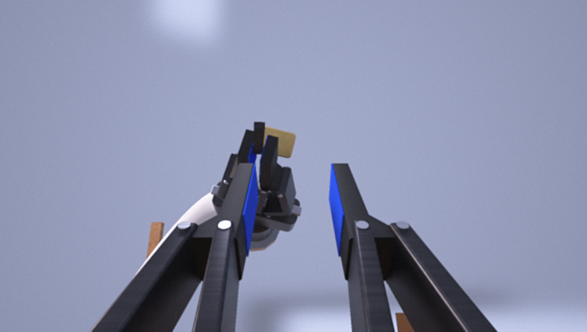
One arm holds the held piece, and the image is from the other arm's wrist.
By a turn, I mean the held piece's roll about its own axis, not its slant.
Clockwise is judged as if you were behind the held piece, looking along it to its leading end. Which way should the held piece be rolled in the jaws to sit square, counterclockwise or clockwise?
counterclockwise
